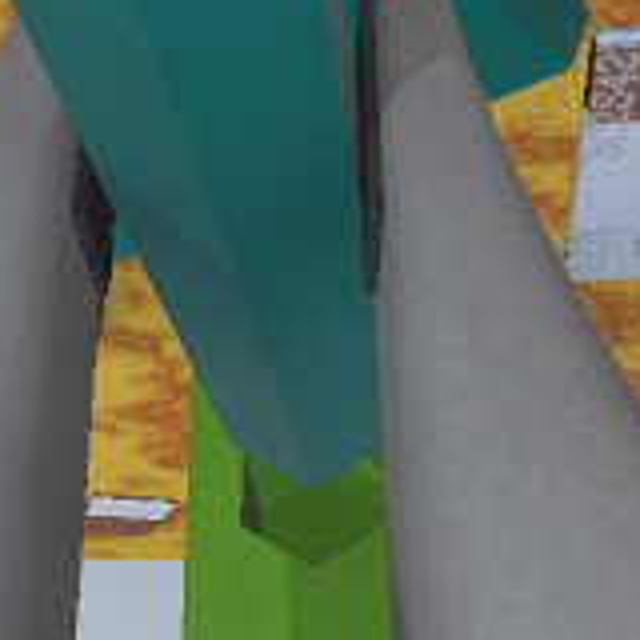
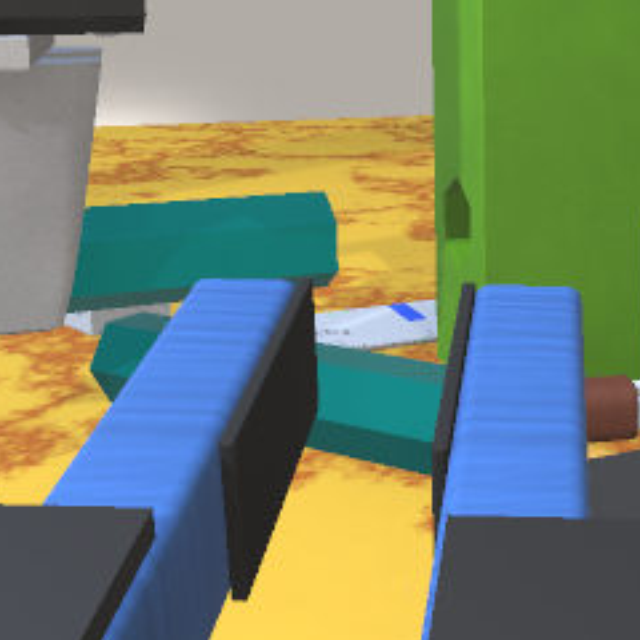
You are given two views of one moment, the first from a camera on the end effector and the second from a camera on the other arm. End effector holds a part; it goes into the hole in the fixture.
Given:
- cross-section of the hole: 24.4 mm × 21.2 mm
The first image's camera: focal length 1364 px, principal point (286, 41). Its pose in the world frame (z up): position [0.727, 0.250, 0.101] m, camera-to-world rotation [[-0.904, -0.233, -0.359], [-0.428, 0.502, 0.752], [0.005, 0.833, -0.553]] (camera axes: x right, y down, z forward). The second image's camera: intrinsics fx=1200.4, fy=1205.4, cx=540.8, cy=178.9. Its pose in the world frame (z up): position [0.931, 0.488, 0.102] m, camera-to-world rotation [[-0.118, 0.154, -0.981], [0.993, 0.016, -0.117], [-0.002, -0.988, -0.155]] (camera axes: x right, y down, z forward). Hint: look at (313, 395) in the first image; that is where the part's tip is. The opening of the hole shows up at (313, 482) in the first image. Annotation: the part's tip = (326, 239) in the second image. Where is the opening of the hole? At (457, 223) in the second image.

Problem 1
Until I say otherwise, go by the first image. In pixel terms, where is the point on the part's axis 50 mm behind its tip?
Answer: (261, 225)
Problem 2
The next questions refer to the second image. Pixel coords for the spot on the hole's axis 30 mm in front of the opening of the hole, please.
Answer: (340, 233)
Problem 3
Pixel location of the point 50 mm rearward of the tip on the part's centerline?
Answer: (110, 257)
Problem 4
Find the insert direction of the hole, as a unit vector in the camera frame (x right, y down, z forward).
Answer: [0.93, -0.06, 0.37]
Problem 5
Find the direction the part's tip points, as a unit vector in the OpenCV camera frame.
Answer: [0.90, -0.06, 0.42]
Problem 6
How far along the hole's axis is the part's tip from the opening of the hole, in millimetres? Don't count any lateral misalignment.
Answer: 33.2 mm
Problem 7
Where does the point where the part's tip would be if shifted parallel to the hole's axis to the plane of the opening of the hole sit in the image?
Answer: (455, 228)
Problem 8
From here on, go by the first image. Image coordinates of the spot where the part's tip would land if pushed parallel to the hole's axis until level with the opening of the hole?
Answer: (323, 471)
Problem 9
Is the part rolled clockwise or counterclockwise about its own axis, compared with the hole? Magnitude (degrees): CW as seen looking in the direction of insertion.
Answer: 0 degrees
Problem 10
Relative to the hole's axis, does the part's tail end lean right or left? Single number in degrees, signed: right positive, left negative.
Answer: -3
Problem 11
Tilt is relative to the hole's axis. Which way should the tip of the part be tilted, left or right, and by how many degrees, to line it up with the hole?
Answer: Left, 3 degrees
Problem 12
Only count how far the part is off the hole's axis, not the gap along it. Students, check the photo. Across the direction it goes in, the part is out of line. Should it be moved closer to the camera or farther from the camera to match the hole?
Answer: Closer
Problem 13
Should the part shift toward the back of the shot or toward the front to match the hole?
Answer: Toward the front
